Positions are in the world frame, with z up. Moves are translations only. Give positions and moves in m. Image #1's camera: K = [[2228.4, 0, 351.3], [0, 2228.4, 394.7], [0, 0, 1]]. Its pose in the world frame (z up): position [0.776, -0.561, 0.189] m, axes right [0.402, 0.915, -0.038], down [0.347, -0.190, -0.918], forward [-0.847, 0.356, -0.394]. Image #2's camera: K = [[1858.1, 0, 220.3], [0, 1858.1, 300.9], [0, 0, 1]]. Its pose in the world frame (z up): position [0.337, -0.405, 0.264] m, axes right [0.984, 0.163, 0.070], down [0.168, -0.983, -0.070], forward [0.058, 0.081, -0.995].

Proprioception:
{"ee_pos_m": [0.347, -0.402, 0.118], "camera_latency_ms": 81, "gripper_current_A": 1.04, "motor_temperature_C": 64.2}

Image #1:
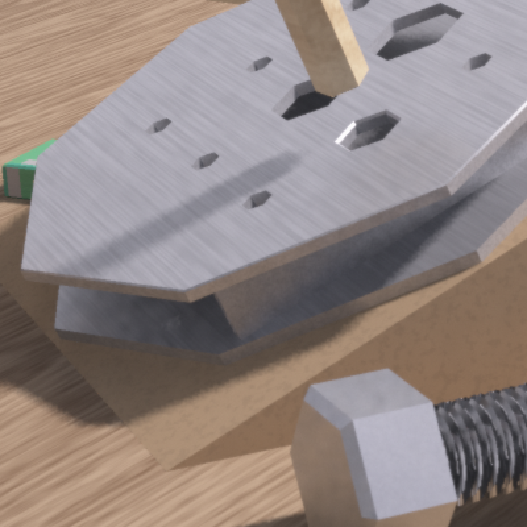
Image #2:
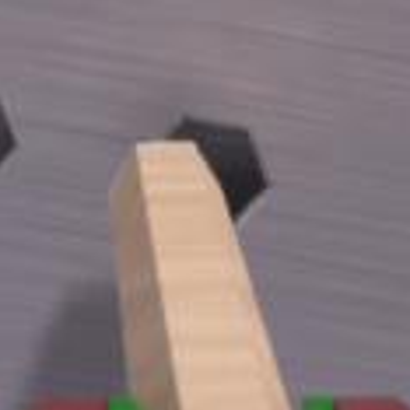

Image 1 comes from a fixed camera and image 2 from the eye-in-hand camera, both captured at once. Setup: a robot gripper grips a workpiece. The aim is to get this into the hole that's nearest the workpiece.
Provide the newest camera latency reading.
81 ms
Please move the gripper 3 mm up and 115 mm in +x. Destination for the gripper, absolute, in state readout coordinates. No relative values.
[0.462, -0.402, 0.121]
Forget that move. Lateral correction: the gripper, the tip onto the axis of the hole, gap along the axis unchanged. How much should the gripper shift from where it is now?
[0.005, -0.001, 0.000]
